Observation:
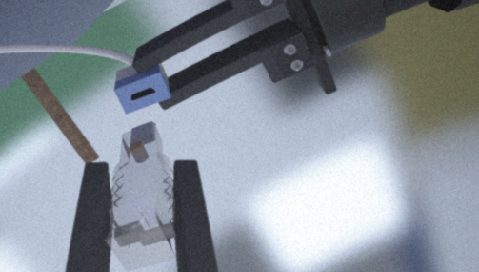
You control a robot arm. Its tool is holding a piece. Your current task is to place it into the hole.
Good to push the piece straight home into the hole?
Yes. It's lined up and straight, so push it straight in.
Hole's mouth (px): (142, 93)
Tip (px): (142, 126)
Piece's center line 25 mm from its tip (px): (142, 164)
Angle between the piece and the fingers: 0°
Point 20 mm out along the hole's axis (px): (142, 114)
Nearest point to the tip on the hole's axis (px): (142, 125)
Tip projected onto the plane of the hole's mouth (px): (142, 94)
